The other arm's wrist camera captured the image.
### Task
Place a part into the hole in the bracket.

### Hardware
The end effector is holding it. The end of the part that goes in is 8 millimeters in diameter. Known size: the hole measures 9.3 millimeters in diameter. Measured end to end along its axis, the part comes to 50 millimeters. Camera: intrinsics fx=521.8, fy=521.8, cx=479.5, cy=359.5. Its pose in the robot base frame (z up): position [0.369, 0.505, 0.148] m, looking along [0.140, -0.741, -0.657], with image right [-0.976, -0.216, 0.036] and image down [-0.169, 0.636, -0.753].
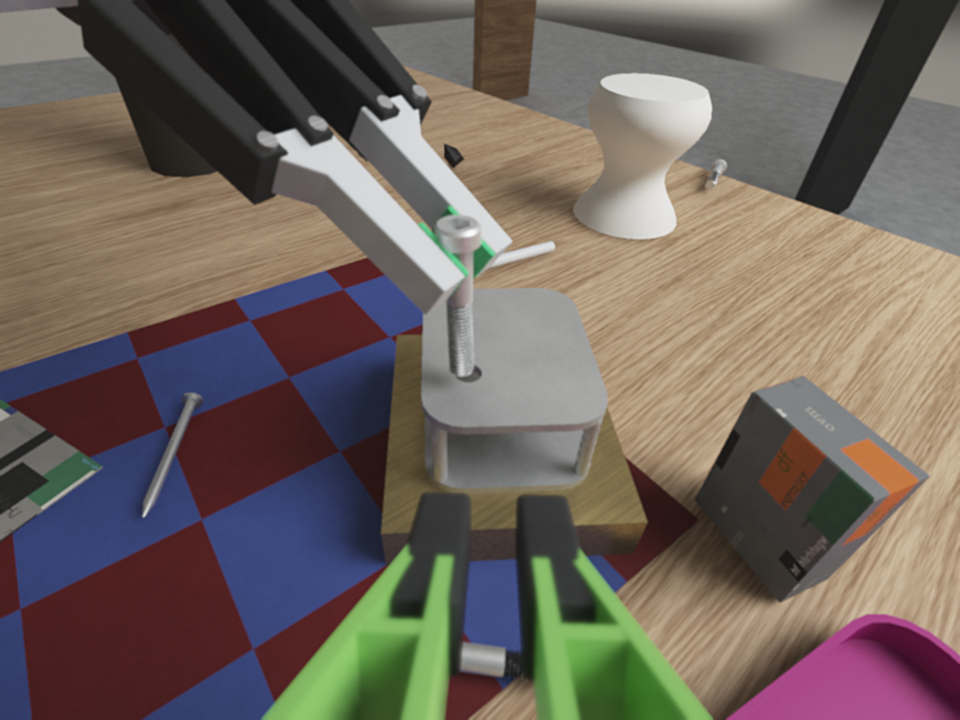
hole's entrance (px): (468, 373)
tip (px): (461, 369)
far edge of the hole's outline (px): (468, 363)
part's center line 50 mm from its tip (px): (457, 224)
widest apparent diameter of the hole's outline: 28 px
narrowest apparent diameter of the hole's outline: 19 px
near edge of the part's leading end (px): (461, 377)
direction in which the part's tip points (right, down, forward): [0.00, 0.77, 0.64]
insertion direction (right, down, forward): [-0.04, 0.75, 0.66]
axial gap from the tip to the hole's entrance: 6.5 mm
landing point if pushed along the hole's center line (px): (461, 383)
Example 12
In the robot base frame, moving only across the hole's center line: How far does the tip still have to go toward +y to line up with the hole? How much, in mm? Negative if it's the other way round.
-5.7
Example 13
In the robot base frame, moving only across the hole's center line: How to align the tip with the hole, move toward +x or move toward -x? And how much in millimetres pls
-x, 1.0 mm
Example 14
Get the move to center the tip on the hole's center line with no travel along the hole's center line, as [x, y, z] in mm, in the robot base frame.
[-1.0, -5.7, 0.0]
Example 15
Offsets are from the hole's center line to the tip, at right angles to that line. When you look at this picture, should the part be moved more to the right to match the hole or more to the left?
right
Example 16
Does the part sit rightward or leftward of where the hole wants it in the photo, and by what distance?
Leftward, 2.3 mm
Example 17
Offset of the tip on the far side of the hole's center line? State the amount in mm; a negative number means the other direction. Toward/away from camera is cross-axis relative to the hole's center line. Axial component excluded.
-5.4
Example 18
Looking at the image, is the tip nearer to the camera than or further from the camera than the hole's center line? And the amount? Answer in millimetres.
nearer, 5.4 mm
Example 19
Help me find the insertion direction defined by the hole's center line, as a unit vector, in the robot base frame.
[0.00, 0.00, -1.00]
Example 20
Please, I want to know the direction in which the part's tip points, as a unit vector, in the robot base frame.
[-0.04, 0.01, -1.00]
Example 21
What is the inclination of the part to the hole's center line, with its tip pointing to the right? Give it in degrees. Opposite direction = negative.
+2
